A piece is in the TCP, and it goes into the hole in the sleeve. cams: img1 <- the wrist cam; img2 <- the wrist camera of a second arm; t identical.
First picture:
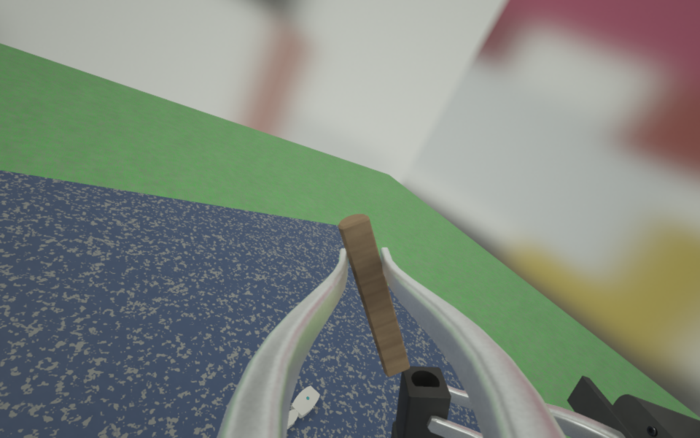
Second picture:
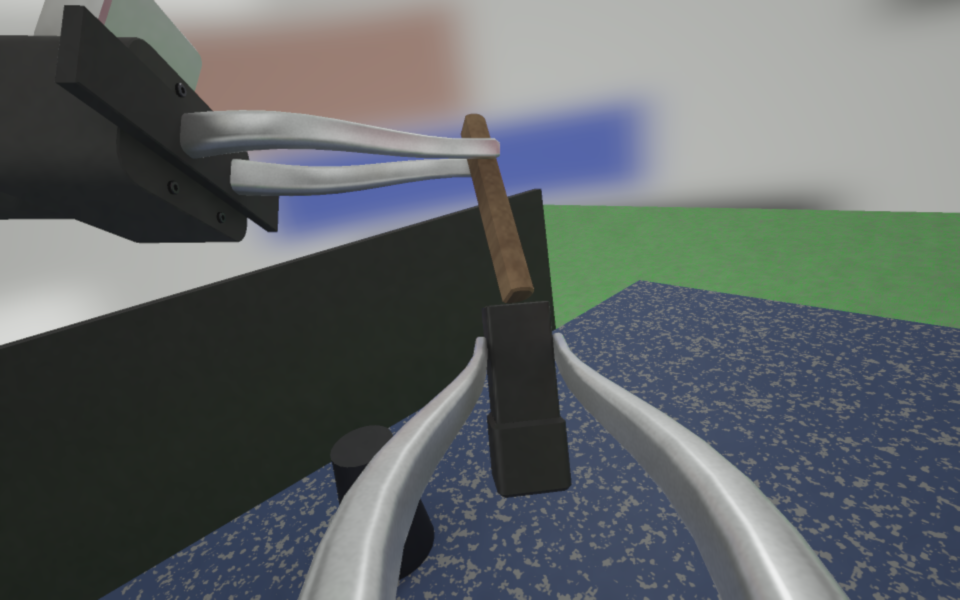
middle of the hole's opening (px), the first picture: x=425, y=380
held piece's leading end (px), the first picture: x=396, y=368
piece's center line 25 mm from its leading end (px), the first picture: x=385, y=330
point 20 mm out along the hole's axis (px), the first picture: x=430, y=346
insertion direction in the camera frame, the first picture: [-0.06, 0.96, 0.27]
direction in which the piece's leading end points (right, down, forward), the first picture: [0.27, 0.89, 0.36]
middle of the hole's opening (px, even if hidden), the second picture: x=513, y=304
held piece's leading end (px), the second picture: x=517, y=296
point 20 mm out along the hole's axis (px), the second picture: x=508, y=246
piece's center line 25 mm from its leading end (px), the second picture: x=501, y=239
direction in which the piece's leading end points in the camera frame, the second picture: [0.21, 0.91, -0.36]
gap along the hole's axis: 3.2 mm
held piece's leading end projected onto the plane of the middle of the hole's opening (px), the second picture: x=517, y=305
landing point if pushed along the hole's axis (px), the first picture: x=396, y=373
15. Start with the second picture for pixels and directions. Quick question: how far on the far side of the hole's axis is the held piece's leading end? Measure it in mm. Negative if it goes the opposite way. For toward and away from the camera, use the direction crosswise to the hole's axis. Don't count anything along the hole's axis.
14.6
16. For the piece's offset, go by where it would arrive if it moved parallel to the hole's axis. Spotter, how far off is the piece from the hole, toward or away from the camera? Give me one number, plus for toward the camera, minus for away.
-14.6 mm
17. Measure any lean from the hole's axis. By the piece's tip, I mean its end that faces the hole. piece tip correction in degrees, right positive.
-9
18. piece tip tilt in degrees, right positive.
9
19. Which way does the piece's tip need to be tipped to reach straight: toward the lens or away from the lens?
Away from the lens, by 18°.
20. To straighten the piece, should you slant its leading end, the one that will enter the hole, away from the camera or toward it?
away
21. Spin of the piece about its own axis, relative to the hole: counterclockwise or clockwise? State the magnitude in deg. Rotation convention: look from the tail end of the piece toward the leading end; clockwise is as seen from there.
counterclockwise, 12°
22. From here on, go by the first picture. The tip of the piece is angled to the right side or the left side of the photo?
It is angled to the right side.
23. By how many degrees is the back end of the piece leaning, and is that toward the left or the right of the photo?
16°, toward the left.
